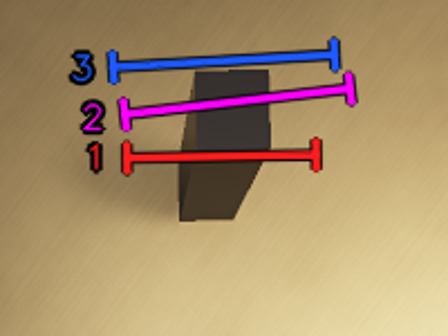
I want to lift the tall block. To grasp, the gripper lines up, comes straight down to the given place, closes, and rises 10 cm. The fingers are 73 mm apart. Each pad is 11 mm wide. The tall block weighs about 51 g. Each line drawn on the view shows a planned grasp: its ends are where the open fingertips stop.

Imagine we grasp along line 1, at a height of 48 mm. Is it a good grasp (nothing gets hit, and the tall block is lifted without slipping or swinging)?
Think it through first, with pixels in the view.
Open fingertips: [127, 158] and [316, 154]
Way in: clear.
The fingers overlap it by 41 mm from their tips.
Width at the pads: 24 mm
Once gripped, the pads press on it head-on.
Weight: about 51 g
Center of mass: [217, 157], 1 mm horizontally from the middle of where it's gripped
The pads can hold that.
Answer: Yes
